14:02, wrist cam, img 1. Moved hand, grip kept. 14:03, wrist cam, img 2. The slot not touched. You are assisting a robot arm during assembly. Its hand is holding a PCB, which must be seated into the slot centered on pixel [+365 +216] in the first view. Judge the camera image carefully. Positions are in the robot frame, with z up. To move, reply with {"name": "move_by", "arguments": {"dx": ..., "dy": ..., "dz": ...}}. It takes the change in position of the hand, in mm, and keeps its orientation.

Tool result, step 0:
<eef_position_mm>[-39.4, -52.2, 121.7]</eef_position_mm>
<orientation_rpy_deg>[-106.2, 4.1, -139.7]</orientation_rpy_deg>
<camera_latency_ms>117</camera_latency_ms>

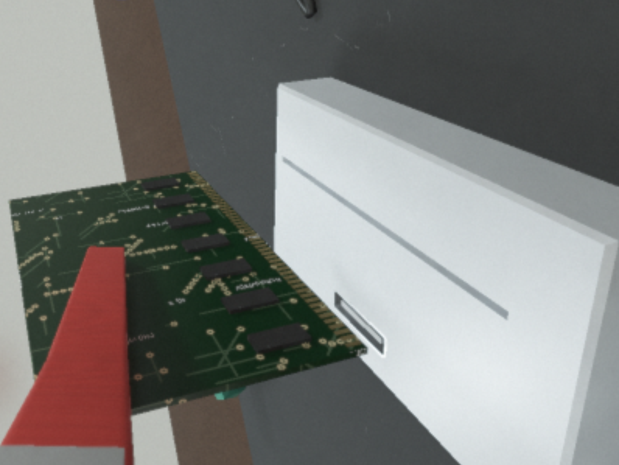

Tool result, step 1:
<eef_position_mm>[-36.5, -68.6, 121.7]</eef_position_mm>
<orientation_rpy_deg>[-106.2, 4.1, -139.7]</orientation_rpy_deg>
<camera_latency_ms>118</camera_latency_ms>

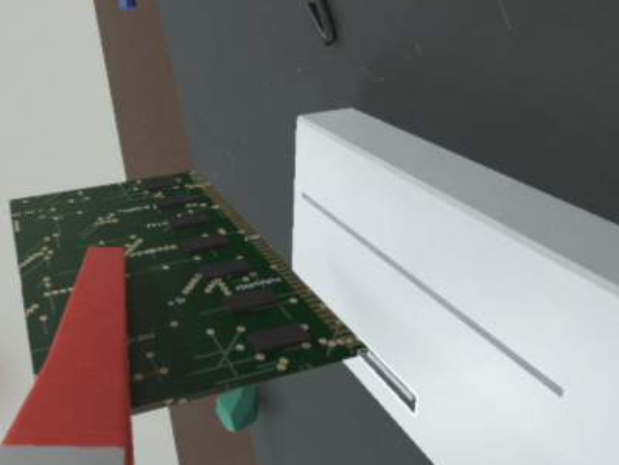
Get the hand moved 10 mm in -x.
{"name": "move_by", "arguments": {"dx": -10.0, "dy": 0.0, "dz": 0.0}}
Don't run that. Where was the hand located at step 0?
[-39.4, -52.2, 121.7]
